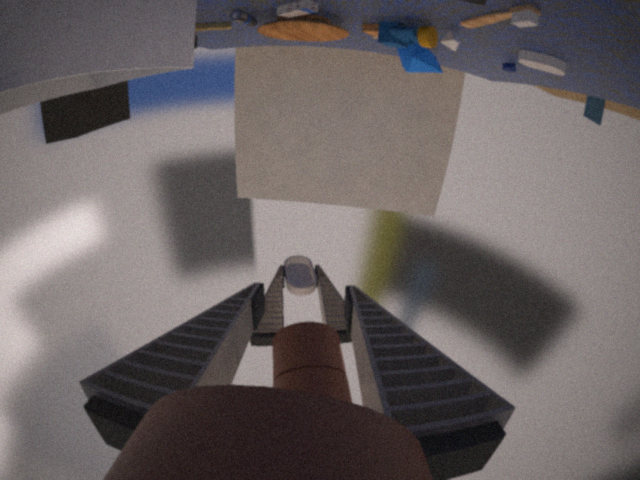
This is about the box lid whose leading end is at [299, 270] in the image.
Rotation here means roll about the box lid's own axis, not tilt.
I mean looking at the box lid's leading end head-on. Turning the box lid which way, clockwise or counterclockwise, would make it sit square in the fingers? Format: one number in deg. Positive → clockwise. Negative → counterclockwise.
5.8

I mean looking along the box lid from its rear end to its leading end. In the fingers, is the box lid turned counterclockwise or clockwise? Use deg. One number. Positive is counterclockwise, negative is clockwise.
-5.8

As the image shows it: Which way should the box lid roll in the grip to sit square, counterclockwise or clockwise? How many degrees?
5.8 degrees clockwise
